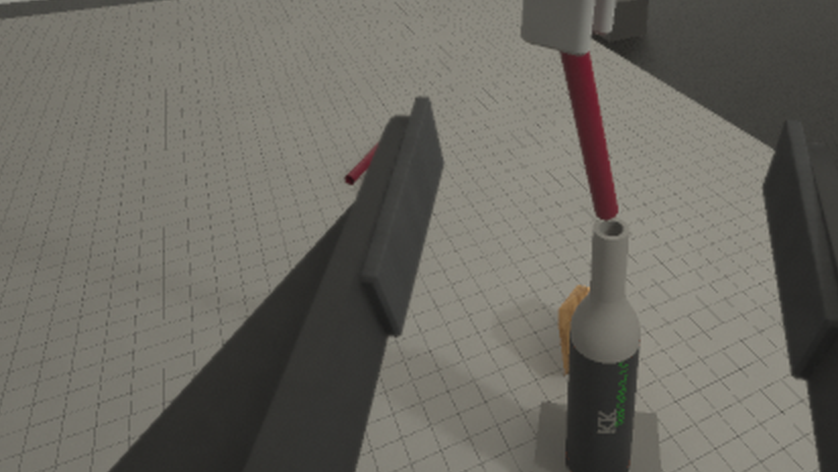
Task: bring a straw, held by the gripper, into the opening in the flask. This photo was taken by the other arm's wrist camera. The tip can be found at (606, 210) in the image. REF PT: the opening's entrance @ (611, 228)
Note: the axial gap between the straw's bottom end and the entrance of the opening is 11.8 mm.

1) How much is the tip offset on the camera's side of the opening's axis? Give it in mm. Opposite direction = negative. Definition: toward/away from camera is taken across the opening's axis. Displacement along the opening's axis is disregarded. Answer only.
5
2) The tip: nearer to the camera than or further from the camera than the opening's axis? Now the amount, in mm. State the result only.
nearer, 5 mm
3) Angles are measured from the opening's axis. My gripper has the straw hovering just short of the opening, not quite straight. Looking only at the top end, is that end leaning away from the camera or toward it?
Toward the camera.
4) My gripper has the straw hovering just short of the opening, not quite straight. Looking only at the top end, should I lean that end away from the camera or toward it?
Away from the camera.
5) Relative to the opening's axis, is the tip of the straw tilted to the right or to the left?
right
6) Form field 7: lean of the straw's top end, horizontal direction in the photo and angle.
Left, 9°
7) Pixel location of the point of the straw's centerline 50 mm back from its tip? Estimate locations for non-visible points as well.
(588, 120)
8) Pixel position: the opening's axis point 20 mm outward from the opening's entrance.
(613, 185)
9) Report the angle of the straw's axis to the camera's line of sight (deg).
37°
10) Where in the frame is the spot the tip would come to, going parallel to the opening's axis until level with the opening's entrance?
(605, 235)
